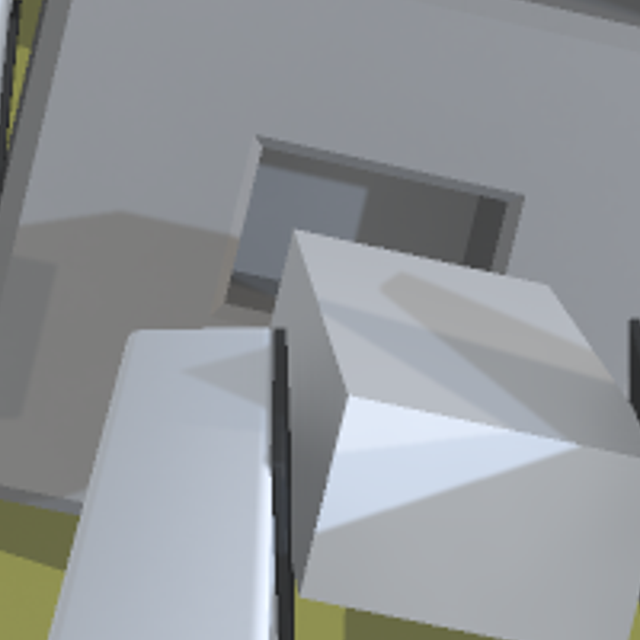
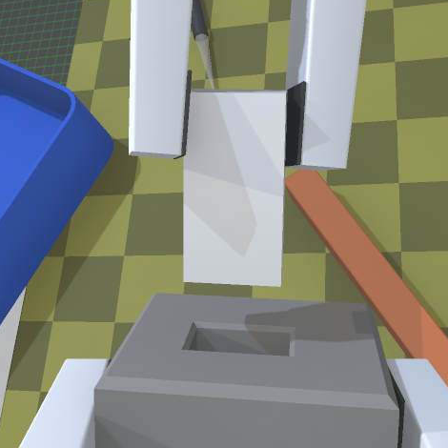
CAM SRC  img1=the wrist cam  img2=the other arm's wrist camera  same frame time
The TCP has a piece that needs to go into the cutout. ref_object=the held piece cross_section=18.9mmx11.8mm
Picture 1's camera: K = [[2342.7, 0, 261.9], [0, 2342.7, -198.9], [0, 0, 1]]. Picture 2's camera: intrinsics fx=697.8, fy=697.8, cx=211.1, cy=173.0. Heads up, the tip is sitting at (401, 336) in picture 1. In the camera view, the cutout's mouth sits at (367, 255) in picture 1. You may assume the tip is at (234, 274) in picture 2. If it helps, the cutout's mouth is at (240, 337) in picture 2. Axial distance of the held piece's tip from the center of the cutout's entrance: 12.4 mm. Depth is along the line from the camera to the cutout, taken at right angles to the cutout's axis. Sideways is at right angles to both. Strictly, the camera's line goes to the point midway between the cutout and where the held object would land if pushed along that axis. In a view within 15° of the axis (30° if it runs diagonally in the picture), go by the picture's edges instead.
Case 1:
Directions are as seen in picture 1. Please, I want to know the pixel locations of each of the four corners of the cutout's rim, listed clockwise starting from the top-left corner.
(263, 149), (510, 204), (471, 360), (225, 307)
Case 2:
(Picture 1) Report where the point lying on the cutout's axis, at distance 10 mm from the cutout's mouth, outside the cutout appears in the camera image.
(383, 292)
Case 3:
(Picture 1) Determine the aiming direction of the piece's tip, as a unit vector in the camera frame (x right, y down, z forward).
[-0.07, -0.07, 1.00]
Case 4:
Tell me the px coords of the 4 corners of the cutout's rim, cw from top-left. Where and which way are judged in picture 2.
(197, 323), (290, 328), (289, 354), (187, 347)
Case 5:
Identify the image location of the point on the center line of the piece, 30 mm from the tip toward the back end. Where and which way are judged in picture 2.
(236, 126)
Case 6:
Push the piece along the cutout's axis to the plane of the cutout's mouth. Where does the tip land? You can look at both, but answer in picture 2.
(233, 333)
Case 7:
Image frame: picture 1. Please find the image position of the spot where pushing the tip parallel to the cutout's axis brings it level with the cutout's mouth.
(380, 288)
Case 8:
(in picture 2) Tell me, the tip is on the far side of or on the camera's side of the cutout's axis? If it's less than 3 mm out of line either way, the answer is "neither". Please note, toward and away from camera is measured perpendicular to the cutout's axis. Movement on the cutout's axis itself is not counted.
neither
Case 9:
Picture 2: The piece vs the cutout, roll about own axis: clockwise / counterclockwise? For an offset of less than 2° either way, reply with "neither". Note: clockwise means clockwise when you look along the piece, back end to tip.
neither
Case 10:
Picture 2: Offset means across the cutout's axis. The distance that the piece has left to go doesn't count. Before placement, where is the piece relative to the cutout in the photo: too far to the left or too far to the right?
It's too far to the left.
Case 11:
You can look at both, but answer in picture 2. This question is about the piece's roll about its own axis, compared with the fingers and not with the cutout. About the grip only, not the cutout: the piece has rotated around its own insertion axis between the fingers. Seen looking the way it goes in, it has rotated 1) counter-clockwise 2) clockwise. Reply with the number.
2
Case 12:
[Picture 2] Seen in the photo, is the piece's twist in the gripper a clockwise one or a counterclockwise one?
It's a clockwise twist.
